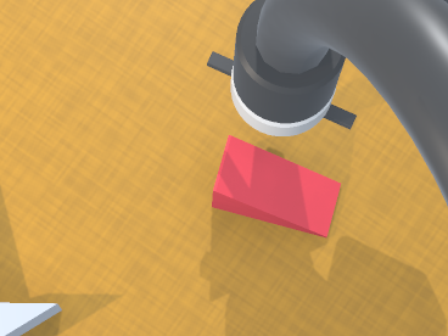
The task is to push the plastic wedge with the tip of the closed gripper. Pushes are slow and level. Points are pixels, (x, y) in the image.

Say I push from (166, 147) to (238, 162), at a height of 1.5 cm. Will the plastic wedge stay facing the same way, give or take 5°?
No
